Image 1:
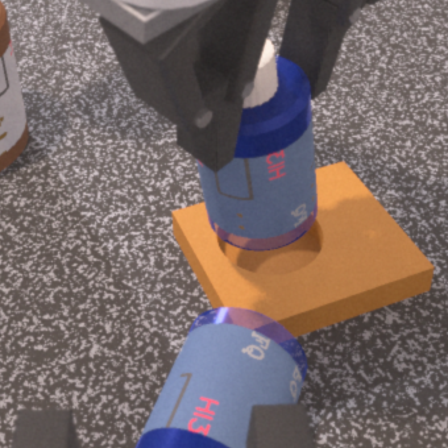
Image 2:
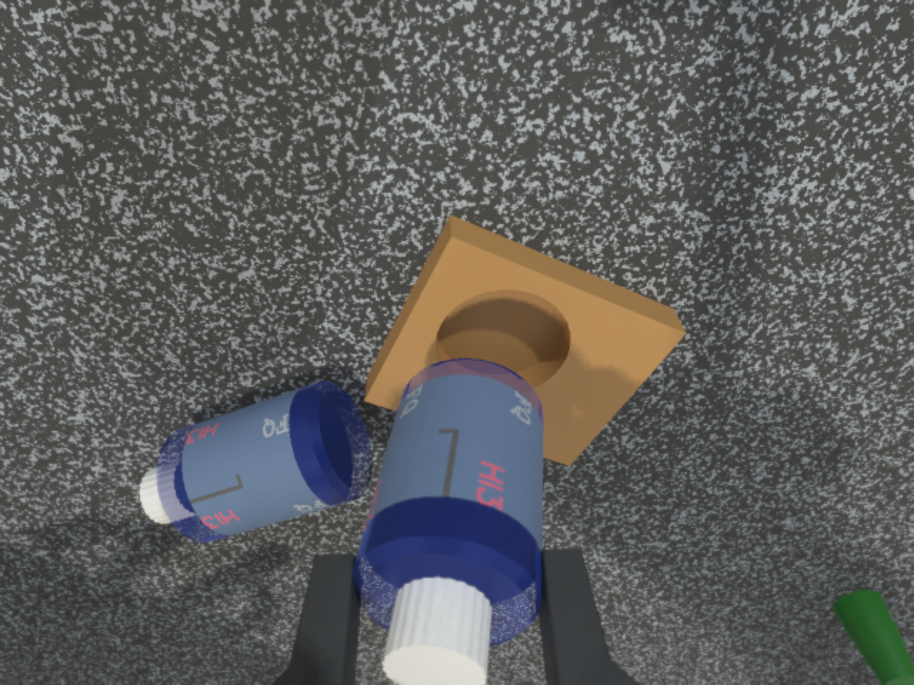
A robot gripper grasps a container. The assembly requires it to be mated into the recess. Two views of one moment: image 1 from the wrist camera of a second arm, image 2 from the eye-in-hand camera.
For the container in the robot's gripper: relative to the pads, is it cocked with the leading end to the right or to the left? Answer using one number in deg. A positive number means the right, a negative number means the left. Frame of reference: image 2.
8

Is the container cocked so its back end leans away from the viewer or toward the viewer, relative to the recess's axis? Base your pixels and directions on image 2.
Toward

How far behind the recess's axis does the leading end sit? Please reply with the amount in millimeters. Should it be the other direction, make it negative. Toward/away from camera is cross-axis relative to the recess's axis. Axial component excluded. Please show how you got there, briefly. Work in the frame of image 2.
Image 2: leading end at (471, 409), recess at (502, 346)
Image 1: leading end at (262, 211), recess at (269, 235)
Let g be the gap along the axis, d the offset away from image 2's camera, and s the offset to the right in image 2
s ≈ -9.5 mm
In image 2 it looks 14.3 mm out along the axis: 0.63 g + 0.78 d + 0.03 s = 14.3
In image 1 it looks 7.3 mm out along the axis: 0.71 g - 0.37 d + 0.61 s = 7.3
Solving: g = 19.8 mm, d = 2.7 mm
Final answer: 2.7

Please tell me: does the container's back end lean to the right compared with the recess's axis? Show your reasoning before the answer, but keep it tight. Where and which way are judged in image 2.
Leading end at (471, 409)
50 mm back along its center line: (445, 595)
If it were straight, that would be at (483, 600)
The difference has a component of 37.5 px to the left
At about 5.46 px/mm, that's 37.5 / 5.46 = 6.9 mm
Its back end leans asin(6.9 / 50) = 8° that way, so its leading end points to the right
Final answer: No

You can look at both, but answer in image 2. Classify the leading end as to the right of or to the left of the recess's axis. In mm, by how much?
9.5 mm left

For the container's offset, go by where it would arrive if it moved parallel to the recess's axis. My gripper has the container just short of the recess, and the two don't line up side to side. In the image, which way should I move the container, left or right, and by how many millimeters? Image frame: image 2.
Right, 9.5 mm
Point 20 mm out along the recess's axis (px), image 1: (271, 191)
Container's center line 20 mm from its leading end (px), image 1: (256, 167)
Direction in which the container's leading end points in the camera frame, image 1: [0.16, 0.72, 0.67]
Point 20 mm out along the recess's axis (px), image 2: (509, 397)
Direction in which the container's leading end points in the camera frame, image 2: [0.12, -0.60, 0.79]
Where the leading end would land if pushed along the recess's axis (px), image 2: (468, 357)
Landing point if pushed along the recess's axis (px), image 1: (261, 255)

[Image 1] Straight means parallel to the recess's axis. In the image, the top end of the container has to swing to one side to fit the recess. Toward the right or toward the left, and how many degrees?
Toward the right, 6°

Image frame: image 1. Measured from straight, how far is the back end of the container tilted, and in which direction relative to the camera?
6°, toward the camera

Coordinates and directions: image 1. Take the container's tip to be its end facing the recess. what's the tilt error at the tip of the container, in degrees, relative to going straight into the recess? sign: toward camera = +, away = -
-6°
